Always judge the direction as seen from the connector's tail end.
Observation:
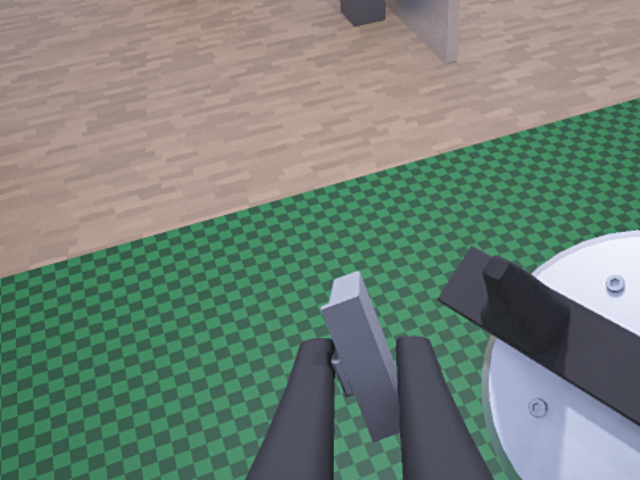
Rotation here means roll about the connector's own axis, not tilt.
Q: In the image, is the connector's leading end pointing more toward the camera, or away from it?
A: away
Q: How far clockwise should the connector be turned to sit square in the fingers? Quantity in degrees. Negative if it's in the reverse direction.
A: 19
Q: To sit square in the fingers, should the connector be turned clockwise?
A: yes
